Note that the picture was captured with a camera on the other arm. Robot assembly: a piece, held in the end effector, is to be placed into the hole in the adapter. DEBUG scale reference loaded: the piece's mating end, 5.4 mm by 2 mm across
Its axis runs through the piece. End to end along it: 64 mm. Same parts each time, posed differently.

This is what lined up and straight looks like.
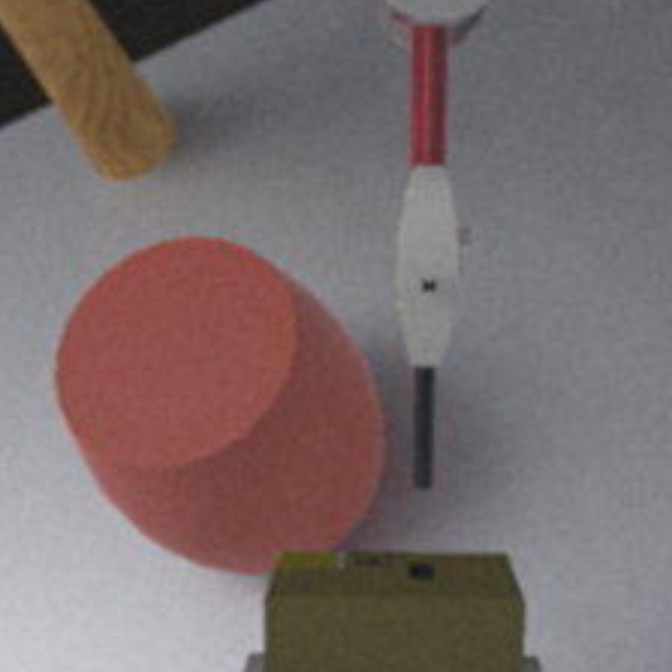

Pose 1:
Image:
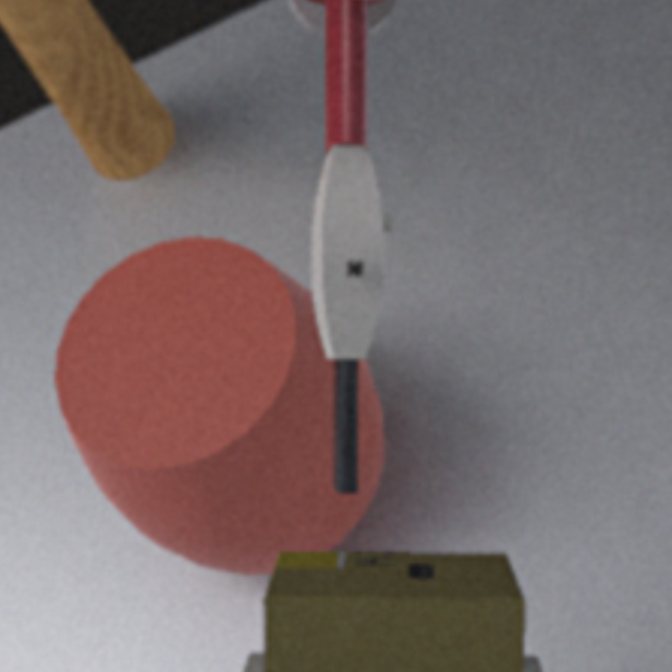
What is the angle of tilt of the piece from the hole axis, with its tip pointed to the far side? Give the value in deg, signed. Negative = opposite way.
-5

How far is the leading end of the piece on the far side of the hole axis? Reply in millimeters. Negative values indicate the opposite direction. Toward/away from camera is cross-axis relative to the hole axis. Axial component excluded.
-8.6

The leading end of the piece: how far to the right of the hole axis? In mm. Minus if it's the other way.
-7.6

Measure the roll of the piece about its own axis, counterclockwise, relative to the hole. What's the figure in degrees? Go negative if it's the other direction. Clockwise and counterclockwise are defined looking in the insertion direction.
+9

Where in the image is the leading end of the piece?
(345, 490)

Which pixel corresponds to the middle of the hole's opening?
(421, 571)

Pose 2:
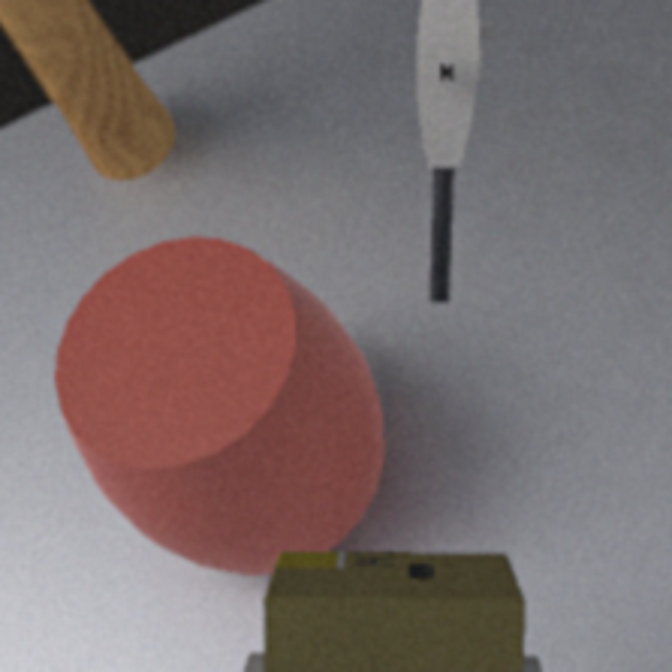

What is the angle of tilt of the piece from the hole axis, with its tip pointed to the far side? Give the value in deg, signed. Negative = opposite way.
0

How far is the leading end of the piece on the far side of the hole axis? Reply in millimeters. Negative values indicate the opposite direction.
+0.1

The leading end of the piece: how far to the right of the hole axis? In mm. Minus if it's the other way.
+1.3

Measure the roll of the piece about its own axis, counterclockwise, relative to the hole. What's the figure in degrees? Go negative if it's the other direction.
-3

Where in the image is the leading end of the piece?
(439, 301)

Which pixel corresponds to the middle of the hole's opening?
(421, 571)

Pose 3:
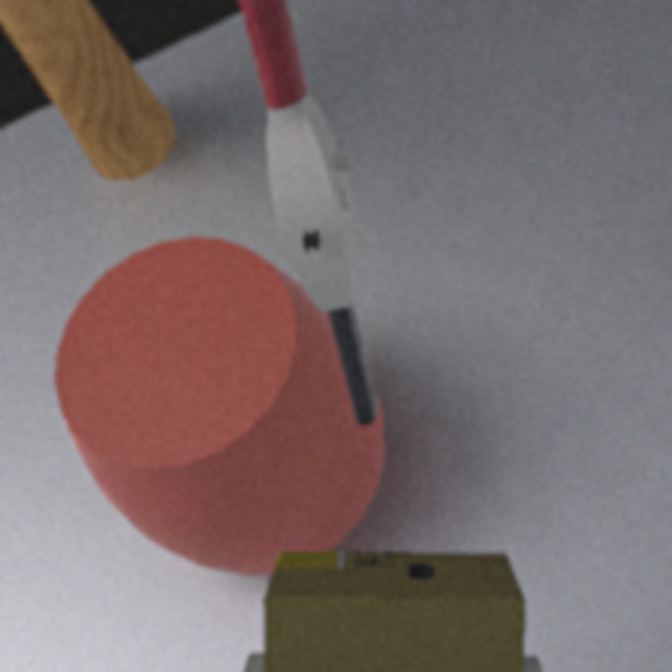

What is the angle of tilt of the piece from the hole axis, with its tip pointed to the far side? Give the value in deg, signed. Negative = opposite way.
+17

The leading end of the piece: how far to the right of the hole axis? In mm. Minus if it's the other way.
-5.7

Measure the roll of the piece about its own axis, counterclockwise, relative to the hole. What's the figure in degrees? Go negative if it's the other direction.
-5

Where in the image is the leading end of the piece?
(367, 414)

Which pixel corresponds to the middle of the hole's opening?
(421, 571)

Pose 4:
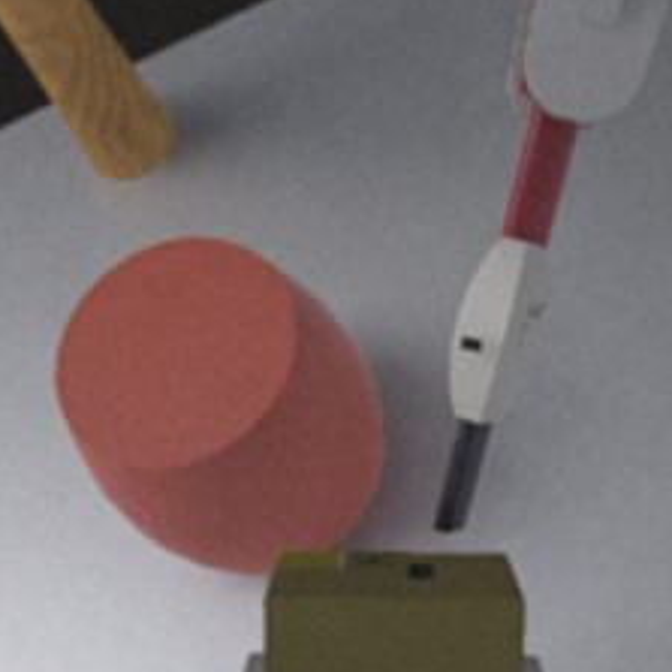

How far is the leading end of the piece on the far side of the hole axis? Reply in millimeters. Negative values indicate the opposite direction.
+5.2

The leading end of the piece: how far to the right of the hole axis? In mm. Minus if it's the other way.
+2.9

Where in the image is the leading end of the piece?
(448, 528)

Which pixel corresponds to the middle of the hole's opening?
(421, 571)

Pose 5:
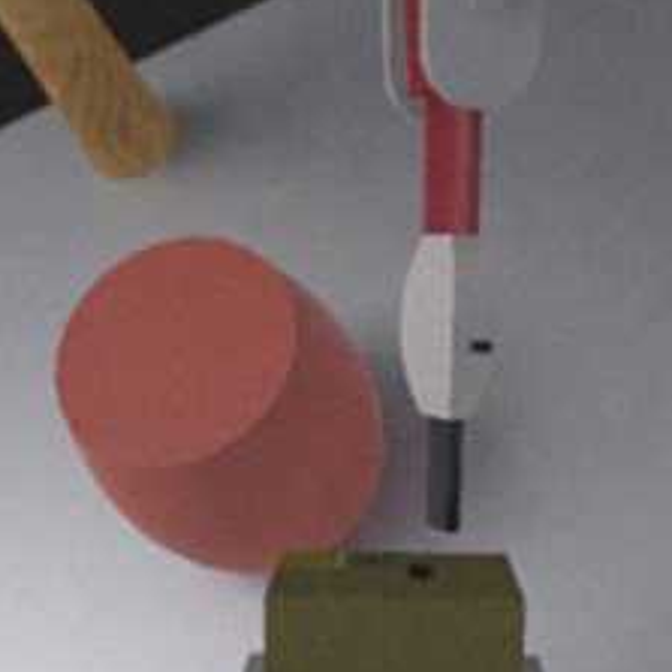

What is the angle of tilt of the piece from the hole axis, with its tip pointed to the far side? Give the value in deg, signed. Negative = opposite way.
0

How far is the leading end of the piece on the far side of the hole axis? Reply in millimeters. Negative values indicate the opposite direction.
+6.1

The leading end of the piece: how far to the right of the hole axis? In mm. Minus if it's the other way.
+2.3

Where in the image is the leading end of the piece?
(443, 527)

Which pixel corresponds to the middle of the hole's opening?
(421, 571)

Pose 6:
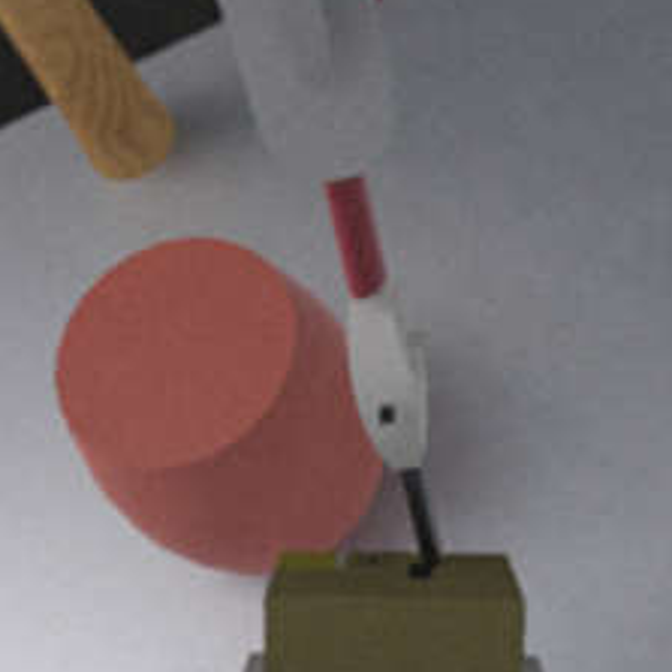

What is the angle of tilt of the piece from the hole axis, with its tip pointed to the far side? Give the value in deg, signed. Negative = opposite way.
+18

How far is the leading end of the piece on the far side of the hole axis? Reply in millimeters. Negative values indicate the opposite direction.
+2.6

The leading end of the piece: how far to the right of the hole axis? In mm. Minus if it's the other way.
+1.2

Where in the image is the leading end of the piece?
(432, 555)

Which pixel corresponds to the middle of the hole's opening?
(421, 571)

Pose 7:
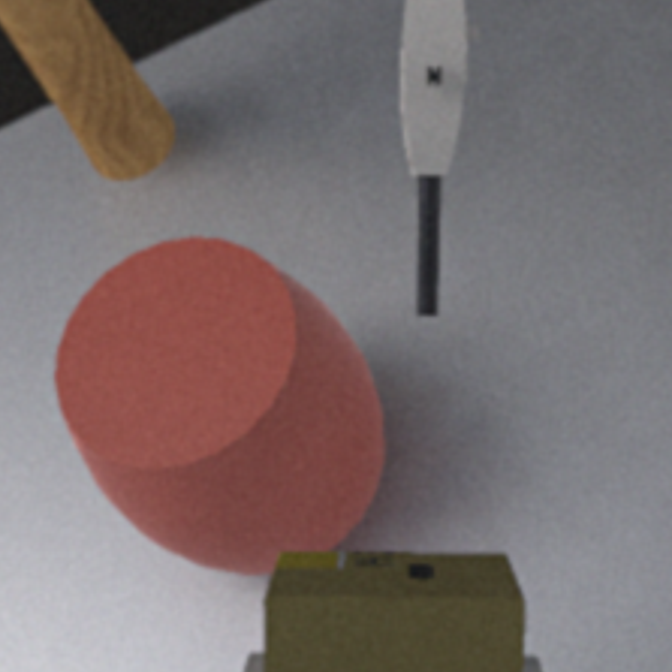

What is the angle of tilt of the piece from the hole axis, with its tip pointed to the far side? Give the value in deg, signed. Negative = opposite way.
0

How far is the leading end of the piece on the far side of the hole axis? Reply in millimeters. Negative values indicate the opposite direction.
-5.1

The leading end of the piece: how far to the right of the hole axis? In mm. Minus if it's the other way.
+0.1

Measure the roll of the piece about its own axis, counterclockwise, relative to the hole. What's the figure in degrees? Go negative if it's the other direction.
0

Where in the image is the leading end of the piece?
(427, 315)

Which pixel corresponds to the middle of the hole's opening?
(421, 571)
